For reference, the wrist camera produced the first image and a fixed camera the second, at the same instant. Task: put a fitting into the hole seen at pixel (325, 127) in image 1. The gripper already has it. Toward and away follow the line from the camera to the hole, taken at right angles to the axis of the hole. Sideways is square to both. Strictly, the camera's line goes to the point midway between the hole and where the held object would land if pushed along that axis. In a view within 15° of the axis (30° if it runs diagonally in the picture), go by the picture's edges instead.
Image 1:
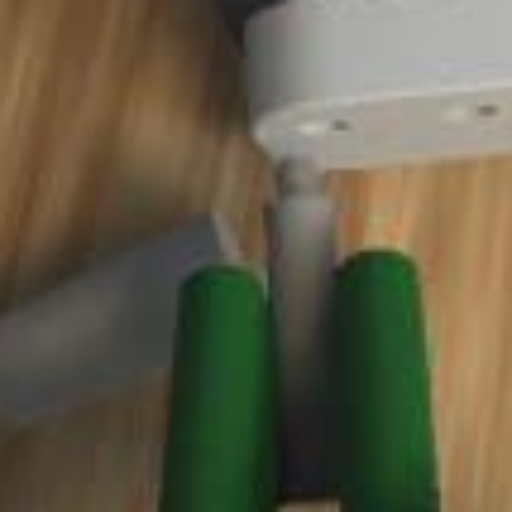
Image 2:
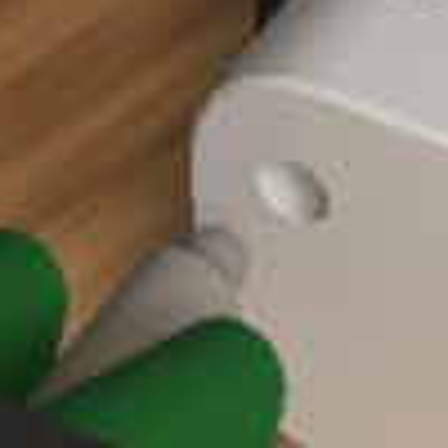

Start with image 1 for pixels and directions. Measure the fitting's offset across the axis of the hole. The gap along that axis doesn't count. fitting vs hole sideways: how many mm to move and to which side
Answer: 4 mm, right
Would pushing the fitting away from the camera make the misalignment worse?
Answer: Yes
